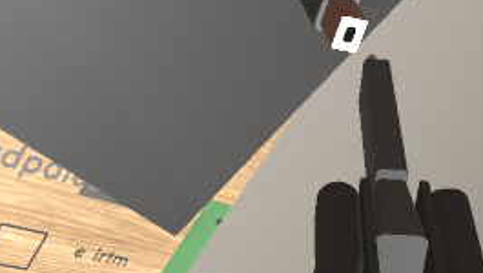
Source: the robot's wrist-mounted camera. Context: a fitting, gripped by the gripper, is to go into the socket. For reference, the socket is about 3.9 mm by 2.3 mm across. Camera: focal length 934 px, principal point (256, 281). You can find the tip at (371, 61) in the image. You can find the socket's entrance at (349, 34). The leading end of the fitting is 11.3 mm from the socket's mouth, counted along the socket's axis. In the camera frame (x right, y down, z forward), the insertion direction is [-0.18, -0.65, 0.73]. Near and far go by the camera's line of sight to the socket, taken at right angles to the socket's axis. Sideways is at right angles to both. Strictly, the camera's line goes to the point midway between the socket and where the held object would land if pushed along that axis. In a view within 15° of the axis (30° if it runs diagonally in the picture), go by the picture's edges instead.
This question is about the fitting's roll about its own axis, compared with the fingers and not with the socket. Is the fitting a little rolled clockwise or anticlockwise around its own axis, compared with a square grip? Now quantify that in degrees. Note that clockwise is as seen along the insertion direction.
Unclear from this view: probably between 17.0 degrees clockwise and 13.0 degrees anticlockwise. A closer look or another angle would help.
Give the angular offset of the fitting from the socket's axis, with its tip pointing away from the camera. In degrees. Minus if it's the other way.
9.3
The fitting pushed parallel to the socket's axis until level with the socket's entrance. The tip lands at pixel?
(356, 36)
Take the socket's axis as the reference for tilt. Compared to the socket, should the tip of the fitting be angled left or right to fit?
Left.
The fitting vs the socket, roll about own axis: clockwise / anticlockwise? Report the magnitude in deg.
Hard to tell from this view: somewhere between 11.0 degrees clockwise and 19.0 degrees anticlockwise. I'd look again from closer, or from another side.
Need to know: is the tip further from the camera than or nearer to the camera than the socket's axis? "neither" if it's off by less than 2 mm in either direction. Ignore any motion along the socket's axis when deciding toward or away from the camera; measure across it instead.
neither
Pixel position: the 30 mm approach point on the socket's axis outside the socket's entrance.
(390, 107)
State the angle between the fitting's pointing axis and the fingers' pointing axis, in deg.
0.0
